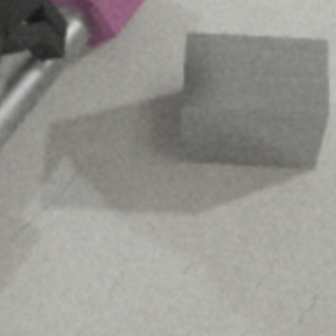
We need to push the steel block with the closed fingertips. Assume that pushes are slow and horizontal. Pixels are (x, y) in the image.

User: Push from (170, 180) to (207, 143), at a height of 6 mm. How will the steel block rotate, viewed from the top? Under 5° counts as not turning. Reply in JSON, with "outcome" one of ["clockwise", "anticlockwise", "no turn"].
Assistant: {"outcome": "clockwise"}
